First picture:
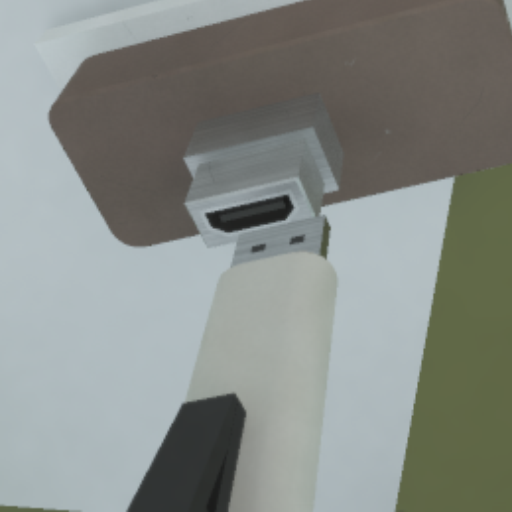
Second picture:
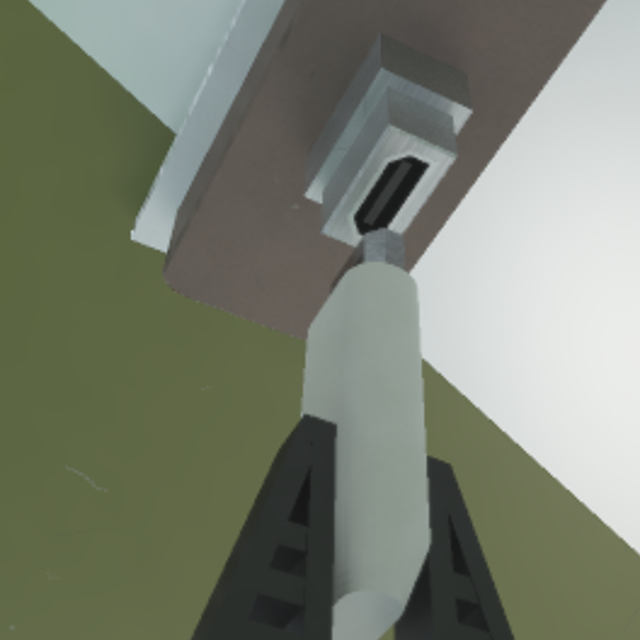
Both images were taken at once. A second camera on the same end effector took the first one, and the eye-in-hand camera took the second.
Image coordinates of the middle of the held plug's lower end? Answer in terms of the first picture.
(287, 233)
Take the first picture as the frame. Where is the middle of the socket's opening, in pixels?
(251, 215)
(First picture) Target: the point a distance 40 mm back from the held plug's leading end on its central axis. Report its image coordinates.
(235, 505)
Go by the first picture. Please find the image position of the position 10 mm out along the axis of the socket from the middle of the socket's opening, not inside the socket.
(239, 262)
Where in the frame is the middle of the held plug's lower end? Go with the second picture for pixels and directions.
(362, 265)
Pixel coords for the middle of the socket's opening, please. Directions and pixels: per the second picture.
(387, 197)
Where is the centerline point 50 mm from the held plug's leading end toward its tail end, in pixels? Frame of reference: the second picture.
(356, 615)
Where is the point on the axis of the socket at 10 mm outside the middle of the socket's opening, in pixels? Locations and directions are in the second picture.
(388, 244)
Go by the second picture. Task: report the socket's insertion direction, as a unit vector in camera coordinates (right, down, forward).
[0.00, -0.61, 0.79]
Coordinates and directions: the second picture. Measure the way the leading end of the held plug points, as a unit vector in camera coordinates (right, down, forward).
[0.01, -0.60, 0.80]
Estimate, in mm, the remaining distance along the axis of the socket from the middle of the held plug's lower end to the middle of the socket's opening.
6 mm
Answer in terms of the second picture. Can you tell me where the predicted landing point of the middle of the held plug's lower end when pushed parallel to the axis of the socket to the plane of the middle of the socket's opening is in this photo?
(362, 235)
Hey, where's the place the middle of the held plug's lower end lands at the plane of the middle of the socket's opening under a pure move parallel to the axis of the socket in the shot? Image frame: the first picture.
(292, 205)
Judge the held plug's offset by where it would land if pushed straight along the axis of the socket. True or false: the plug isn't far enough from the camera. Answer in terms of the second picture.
False
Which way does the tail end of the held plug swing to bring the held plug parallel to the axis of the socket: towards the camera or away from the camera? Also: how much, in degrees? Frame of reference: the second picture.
Away, 1°
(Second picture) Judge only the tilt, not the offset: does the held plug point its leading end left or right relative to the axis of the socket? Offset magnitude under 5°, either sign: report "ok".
ok
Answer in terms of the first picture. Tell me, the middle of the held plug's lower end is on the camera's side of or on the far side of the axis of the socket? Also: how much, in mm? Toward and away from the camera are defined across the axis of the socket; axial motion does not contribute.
Camera's side, 4 mm
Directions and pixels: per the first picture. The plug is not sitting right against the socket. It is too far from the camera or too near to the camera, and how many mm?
Too near to the camera, by 4 mm.
